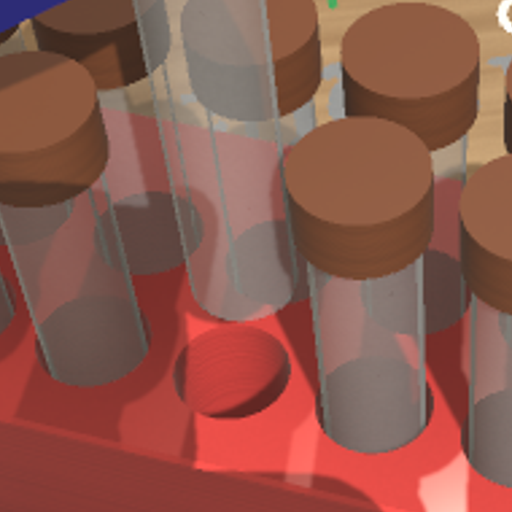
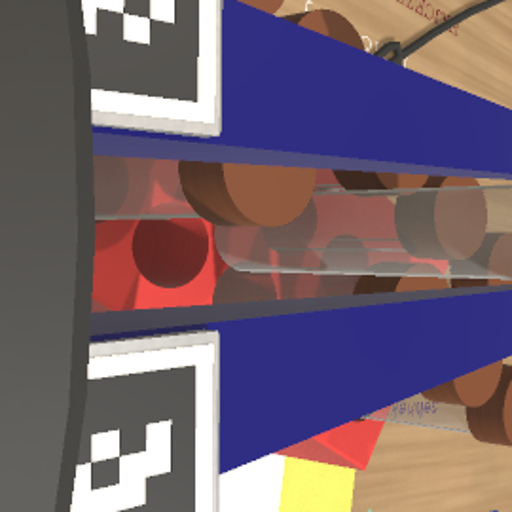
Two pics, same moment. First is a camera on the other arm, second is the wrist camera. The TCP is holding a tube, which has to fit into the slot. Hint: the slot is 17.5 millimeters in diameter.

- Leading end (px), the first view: [245, 283]
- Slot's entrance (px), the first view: [231, 371]
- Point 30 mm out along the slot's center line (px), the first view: [207, 239]
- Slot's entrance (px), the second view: [172, 245]
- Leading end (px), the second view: [243, 233]
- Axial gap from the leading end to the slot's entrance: 16.1 mm
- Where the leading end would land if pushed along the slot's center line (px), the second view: [190, 233]
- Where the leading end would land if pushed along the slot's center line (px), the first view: [256, 351]
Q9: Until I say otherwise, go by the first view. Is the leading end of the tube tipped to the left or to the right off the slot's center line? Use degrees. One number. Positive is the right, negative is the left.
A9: 0
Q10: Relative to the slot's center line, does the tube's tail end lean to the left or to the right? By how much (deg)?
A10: 0 degrees
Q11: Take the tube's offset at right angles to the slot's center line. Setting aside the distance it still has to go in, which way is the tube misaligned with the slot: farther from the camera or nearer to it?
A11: Farther
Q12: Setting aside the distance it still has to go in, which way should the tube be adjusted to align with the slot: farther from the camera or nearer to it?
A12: Nearer
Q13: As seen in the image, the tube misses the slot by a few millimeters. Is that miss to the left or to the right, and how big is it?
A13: To the right, 4.0 mm
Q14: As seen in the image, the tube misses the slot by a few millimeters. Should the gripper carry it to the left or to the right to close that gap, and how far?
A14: To the left, 4.0 mm
